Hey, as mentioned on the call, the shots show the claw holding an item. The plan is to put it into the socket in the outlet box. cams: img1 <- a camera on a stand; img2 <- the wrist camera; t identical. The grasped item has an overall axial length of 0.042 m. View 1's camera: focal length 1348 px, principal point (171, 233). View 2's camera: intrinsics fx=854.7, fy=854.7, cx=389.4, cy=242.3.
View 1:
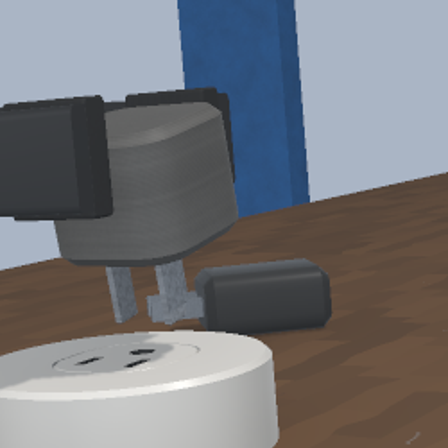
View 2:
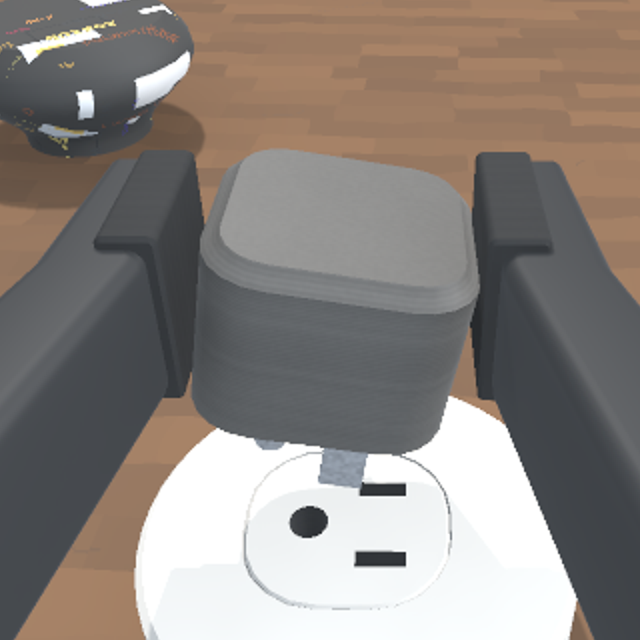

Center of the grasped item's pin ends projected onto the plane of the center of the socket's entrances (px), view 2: (311, 486)
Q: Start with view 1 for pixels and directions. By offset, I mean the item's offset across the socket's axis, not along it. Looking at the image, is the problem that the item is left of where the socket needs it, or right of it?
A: It's right of it.
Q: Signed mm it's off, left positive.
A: -9.0 mm
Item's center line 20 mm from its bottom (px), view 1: (148, 223)
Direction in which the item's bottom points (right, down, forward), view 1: [0.17, 0.96, 0.24]
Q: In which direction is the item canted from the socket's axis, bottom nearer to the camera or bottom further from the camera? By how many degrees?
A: 8° further
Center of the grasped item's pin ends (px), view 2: (308, 446)
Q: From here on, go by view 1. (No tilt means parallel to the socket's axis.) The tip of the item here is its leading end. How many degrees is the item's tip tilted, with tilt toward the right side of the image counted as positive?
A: 5°
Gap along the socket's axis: 9.0 mm
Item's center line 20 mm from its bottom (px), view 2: (325, 347)
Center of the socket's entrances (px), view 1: (126, 357)
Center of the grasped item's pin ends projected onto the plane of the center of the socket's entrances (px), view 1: (168, 352)
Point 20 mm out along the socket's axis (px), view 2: (343, 428)
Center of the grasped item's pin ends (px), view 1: (164, 311)
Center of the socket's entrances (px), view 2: (347, 522)
